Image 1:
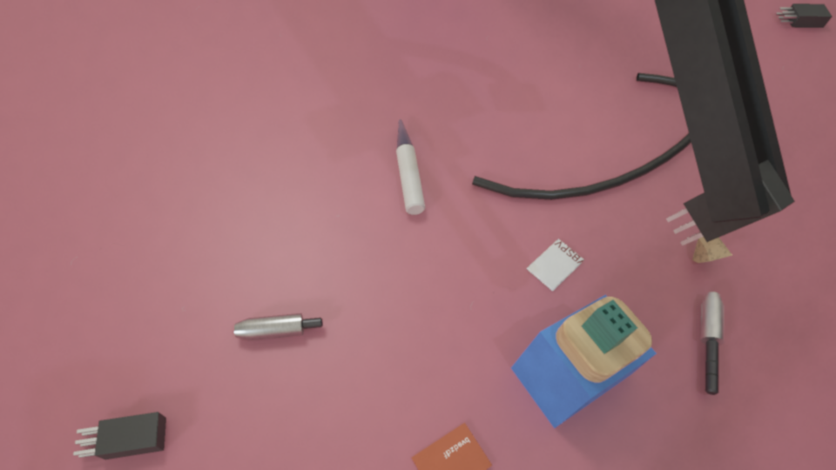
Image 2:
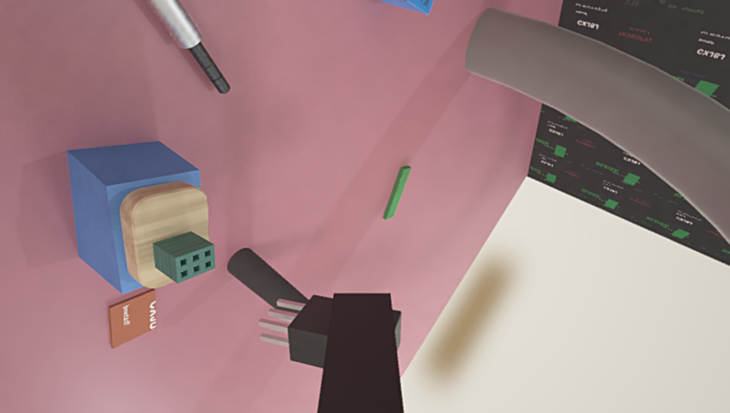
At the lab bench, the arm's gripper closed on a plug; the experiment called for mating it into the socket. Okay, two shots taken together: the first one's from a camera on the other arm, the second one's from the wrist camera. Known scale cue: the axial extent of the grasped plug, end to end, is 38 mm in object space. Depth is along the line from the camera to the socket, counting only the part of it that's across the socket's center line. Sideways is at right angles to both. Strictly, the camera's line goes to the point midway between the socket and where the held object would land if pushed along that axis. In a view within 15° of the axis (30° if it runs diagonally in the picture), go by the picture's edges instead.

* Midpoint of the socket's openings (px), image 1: [617, 318]
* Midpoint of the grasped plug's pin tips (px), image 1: [678, 229]
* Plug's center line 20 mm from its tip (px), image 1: [725, 207]
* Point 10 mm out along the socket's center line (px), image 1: [628, 307]
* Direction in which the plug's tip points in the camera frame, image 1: [-0.44, 0.37, 0.82]
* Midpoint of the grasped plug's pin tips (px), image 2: [270, 318]
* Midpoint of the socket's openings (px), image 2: [196, 263]
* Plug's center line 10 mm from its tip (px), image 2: [300, 325]
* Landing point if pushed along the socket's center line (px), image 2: [174, 256]
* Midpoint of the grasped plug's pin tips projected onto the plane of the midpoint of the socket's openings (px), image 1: [614, 298]
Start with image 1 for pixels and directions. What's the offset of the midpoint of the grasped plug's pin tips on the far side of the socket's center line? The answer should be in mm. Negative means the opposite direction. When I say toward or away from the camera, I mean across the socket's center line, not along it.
+8
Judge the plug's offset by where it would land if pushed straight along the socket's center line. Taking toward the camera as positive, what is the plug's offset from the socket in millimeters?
-8 mm
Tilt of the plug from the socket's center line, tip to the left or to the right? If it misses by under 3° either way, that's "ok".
Left
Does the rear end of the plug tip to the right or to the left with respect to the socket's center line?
Right
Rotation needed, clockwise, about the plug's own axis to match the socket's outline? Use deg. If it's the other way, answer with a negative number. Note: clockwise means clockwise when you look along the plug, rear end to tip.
+1.8
